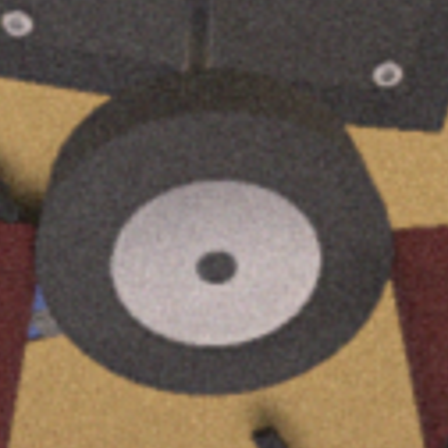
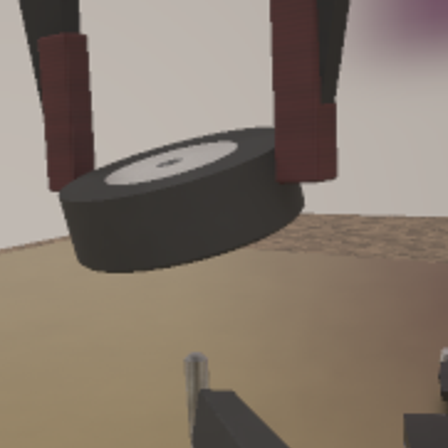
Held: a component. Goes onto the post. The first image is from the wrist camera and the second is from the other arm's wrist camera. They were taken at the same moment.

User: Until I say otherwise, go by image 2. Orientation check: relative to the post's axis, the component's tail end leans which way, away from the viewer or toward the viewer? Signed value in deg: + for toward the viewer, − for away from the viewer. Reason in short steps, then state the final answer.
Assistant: If it were straight, the component would be seen about 82° from end-on
It's seen about 75° from end-on
Its tail end leans 82 - 75 = 7° toward the viewer, so its leading end points away from the viewer
Answer: 7
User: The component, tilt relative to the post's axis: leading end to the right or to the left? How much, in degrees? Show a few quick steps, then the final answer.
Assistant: Leading end at [187, 232]
10 mm back along its center line: [174, 181]
If it were straight, that would be at [183, 179]
The difference has a component of 9.4 px to the left
At about 5.53 px/mm, that's 9.4 / 5.53 = 1.7 mm
Its tail end leans asin(1.7 / 10) = 10° that way, so its leading end points to the right
Answer: right, 10°
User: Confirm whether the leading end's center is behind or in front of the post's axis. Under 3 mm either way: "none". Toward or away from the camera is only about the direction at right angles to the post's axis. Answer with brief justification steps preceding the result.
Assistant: Image 2: leading end at [187, 232], post at [195, 354]
Image 1: leading end at [208, 211], post at [197, 94]
Let g be the gap along the axis, d the offset away from image 2's camera, and s the offset to the right in image 2
s ≈ 0.4 mm
In image 2 it looks 22.9 mm out along the axis: 0.96 g + 0.27 d = 22.9
In image 1 it looks 1.9 mm across the axis (right is positive): 0.58 d - 0.81 s = 1.9
Solving: g = 22.8 mm, d = 3.8 mm
Answer: behind
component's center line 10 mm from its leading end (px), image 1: [214, 251]
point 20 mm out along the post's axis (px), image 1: [194, 179]
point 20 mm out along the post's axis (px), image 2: [187, 249]
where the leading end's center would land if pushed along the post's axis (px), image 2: [196, 348]
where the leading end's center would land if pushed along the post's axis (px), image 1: [209, 112]
